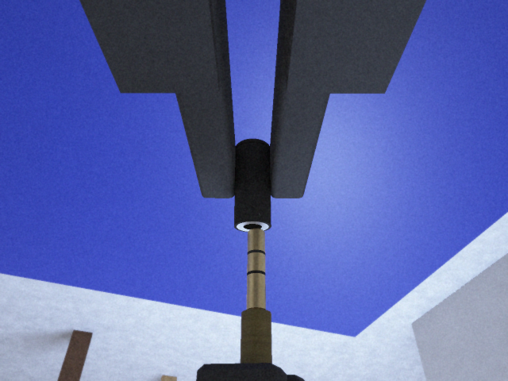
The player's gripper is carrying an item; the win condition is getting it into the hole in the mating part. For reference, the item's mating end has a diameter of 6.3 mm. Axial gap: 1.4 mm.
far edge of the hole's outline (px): (252, 229)
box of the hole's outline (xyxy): [243, 223, 261, 229]
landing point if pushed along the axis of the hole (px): (256, 226)
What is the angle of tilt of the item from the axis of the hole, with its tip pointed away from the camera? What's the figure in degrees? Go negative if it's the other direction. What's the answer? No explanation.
10
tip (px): (256, 230)
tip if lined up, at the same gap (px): (252, 230)
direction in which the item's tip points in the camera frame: [0.00, -0.84, 0.54]
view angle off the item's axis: 62°
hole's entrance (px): (252, 226)
